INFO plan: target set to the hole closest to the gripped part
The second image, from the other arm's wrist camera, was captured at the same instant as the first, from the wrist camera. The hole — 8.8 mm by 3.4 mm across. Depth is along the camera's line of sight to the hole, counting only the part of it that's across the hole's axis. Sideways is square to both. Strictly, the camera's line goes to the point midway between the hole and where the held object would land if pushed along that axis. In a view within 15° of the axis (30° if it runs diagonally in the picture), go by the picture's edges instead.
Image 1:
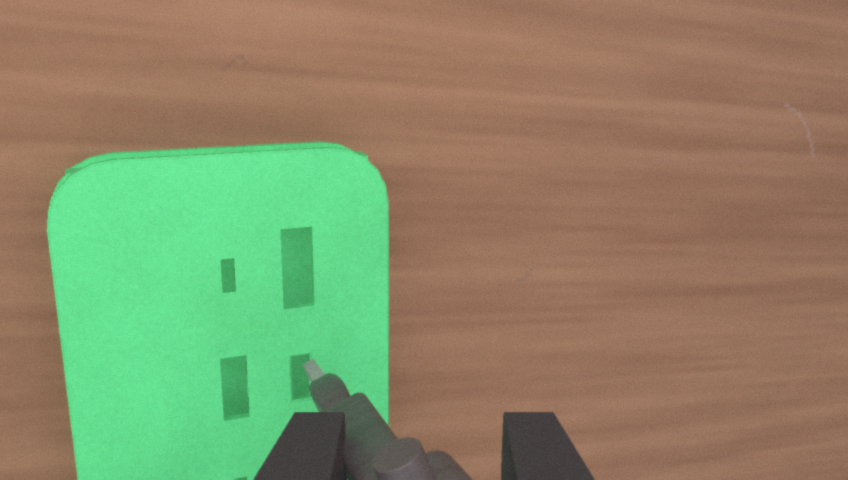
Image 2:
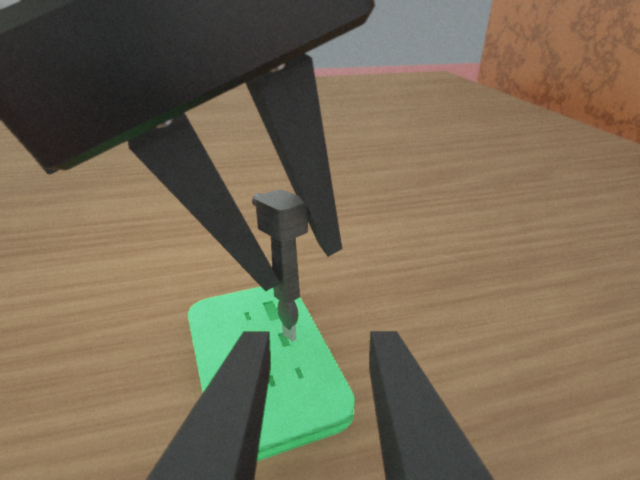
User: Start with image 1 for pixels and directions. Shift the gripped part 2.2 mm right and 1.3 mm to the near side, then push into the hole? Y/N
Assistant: No. That move goes the wrong way. Swing the gripped part's back end 4.3° to the far side, pivoting on its leading end. Roll it 20.9° clockwise, as seen from its back end. Shift the gripped part 2.2 mm left and 1.3 mm to the near side. Then guide it straight in.

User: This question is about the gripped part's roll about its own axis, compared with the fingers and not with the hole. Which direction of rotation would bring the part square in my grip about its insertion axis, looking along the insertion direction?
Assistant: Clockwise

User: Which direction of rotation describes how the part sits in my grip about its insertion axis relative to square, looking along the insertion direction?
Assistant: Counterclockwise
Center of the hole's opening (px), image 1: (301, 378)
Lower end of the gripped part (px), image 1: (315, 378)
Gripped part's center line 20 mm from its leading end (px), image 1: (344, 419)
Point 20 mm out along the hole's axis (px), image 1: (329, 428)
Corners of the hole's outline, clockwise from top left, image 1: (291, 357), (309, 354), (311, 398), (293, 400)
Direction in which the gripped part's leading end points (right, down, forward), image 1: [-0.36, -0.19, 0.91]
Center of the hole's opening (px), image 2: (284, 339)
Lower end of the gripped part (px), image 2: (289, 337)
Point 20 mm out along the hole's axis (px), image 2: (282, 306)
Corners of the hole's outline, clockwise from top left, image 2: (278, 333), (284, 332), (290, 344), (283, 346)
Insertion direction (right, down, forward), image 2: [-0.01, 0.85, 0.52]
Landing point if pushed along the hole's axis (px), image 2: (289, 338)
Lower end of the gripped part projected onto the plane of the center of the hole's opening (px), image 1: (314, 377)
